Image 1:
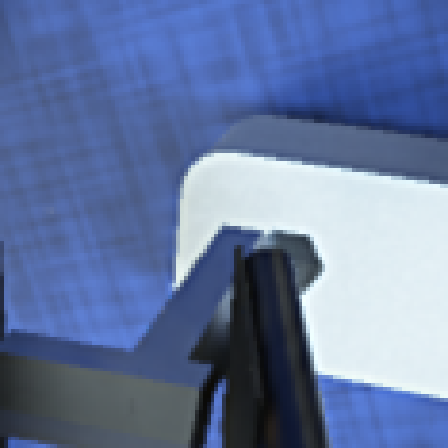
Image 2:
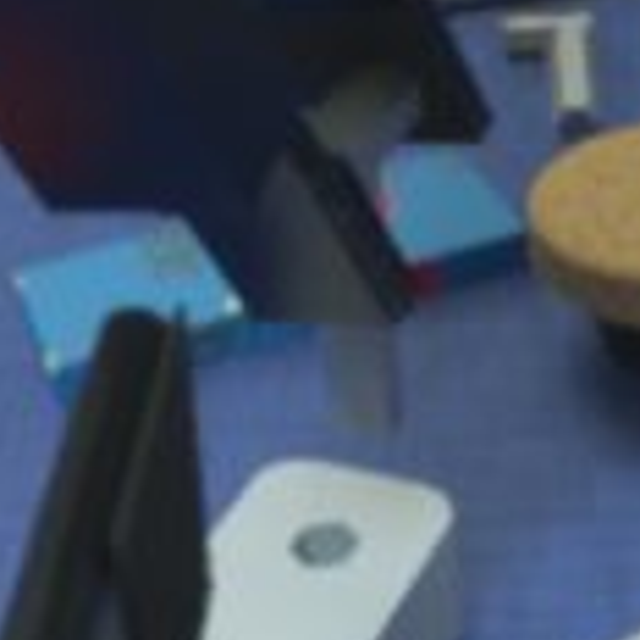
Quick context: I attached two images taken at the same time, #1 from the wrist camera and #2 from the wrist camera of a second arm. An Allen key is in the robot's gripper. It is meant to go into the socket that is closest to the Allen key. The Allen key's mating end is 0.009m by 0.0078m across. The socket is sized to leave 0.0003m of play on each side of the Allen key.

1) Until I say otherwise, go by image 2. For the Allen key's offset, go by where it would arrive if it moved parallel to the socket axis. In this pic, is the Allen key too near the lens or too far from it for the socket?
Too near
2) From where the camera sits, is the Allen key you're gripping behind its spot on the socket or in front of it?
In front
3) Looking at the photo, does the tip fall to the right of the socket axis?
yes
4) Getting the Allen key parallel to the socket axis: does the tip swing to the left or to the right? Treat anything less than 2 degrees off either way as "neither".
neither
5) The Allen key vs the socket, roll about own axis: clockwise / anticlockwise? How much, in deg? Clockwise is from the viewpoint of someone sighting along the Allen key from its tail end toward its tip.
0.0 degrees
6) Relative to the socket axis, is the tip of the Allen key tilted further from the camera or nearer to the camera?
further
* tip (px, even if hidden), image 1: (240, 258)
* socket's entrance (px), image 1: (287, 262)
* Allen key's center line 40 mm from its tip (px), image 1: (140, 423)
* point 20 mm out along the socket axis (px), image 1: (249, 326)
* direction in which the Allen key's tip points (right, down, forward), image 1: [0.27, -0.36, 0.89]
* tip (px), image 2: (368, 425)
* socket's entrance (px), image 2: (324, 545)
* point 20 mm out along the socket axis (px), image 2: (304, 415)
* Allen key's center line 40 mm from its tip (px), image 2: (333, 131)
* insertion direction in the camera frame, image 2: [0.04, 0.80, 0.59]
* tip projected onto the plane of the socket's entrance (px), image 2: (384, 548)
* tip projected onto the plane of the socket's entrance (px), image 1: (279, 204)
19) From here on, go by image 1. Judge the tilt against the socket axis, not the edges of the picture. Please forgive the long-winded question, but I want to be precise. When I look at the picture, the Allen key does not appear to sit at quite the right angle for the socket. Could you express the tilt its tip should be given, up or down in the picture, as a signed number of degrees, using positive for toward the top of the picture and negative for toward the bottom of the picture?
+1.6°
